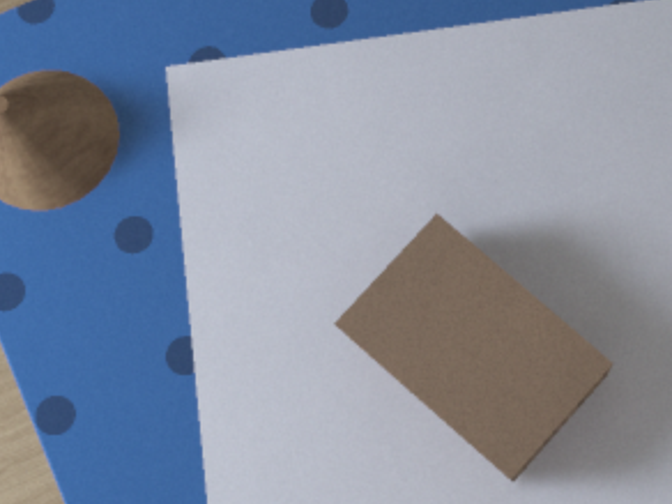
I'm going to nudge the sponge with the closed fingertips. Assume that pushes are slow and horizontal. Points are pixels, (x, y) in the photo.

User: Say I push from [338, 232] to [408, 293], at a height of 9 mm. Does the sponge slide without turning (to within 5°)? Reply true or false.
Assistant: true
